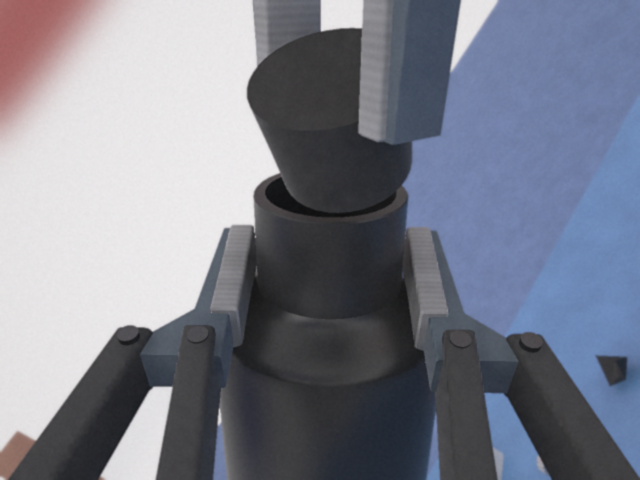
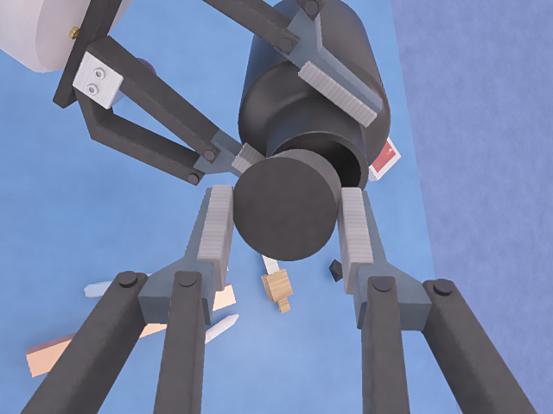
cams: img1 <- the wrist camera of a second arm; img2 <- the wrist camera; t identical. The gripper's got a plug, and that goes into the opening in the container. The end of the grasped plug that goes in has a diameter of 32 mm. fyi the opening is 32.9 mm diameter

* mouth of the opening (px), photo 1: (330, 190)
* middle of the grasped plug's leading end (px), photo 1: (346, 164)
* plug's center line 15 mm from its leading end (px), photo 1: (336, 112)
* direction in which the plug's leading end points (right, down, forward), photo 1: [0.19, 0.62, 0.76]
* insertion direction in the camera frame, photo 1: [-0.01, 0.89, 0.45]
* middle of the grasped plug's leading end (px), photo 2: (299, 191)
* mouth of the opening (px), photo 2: (316, 176)
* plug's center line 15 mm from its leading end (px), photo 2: (289, 202)
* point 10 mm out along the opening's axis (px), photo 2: (317, 193)
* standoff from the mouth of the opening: 8.8 mm
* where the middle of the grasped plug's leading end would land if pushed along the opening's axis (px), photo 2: (299, 176)
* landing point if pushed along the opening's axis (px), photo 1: (345, 199)
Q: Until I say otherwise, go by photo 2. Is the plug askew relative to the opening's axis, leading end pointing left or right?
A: right
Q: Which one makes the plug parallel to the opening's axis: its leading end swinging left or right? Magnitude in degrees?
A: 12° left
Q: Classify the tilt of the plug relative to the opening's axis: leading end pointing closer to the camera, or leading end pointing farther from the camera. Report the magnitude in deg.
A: 24° farther
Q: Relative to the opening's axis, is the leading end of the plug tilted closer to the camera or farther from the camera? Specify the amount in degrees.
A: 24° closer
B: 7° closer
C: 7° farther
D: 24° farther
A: D
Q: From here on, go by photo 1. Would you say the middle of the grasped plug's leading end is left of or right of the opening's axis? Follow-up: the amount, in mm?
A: 3.8 mm right
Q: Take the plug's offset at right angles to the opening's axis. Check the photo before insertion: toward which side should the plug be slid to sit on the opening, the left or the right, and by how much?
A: The left, 3.8 mm
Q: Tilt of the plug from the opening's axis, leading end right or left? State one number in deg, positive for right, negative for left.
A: 10
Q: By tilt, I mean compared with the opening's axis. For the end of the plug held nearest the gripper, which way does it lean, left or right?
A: left
